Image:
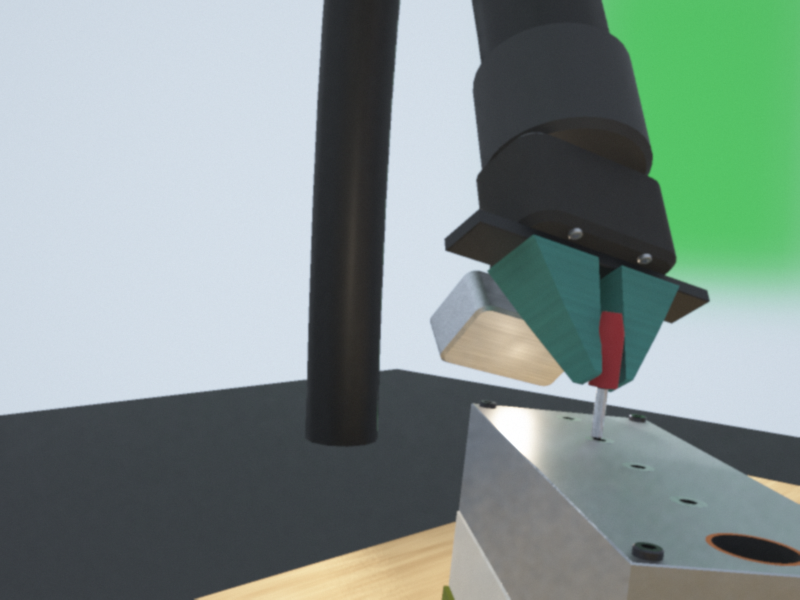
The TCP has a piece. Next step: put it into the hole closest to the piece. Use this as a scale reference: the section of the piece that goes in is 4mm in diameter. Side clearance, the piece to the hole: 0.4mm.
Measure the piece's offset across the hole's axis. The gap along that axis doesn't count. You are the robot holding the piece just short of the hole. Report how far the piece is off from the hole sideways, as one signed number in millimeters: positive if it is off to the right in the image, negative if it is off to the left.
-1 mm
